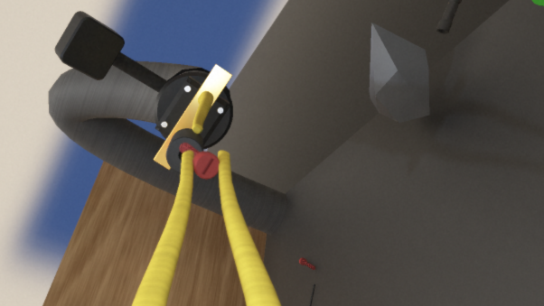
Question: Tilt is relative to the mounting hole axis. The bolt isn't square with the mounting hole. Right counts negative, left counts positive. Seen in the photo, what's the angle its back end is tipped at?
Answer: -16°

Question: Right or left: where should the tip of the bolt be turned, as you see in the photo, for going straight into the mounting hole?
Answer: right

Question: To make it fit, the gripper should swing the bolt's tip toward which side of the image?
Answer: Right

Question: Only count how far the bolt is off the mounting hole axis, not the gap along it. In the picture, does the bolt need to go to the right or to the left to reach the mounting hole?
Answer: It needs to go to the left.

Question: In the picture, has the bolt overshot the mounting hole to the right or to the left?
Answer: It has overshot to the right.

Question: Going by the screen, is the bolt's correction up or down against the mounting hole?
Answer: The correction is down on the screen.

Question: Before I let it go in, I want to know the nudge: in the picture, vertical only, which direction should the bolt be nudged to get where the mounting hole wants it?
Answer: Down

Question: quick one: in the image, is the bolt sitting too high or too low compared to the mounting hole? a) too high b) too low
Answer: a
